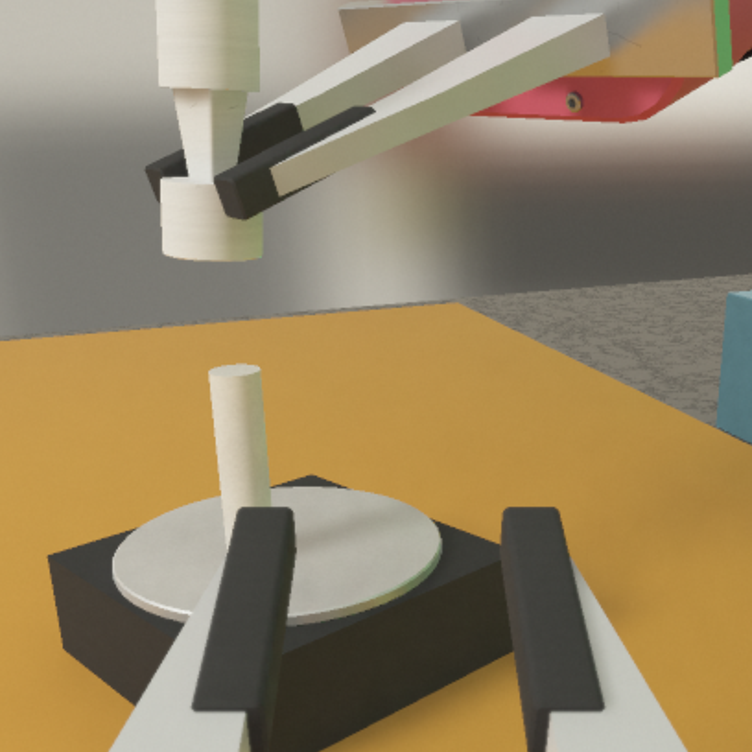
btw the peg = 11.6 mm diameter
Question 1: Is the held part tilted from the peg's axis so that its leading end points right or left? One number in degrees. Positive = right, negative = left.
-4
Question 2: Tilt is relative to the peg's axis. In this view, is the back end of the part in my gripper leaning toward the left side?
No
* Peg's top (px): (234, 370)
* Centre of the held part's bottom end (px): (213, 254)
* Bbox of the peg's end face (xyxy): [208, 364, 260, 376]
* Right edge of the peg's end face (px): (260, 368)
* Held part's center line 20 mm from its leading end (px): (211, 158)
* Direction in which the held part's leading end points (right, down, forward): [-0.04, 0.93, 0.36]
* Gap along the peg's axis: 25 mm
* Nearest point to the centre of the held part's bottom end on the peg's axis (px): (223, 255)
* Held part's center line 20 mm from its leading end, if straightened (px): (203, 158)
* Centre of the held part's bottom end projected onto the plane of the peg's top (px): (224, 367)
